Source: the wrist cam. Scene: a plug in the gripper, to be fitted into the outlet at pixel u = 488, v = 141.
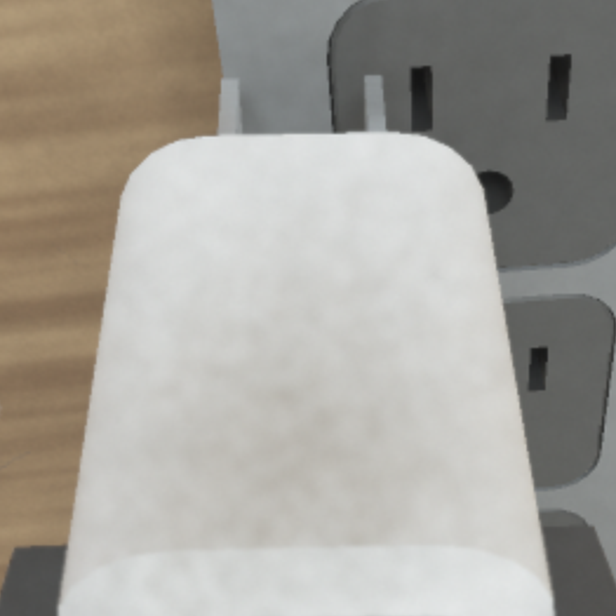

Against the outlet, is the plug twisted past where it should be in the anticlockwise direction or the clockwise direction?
clockwise
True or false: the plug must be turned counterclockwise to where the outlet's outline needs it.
True
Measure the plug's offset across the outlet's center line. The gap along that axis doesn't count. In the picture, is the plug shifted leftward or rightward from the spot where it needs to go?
It's shifted leftward.
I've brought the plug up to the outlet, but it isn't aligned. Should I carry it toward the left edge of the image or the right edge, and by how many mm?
The right edge, 17.5 mm
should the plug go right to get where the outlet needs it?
yes
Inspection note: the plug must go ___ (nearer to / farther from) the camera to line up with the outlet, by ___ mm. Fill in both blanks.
Farther from, 3.2 mm
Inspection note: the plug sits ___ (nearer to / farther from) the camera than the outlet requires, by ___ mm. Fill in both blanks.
Nearer to, 3.2 mm
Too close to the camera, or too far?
Too close.
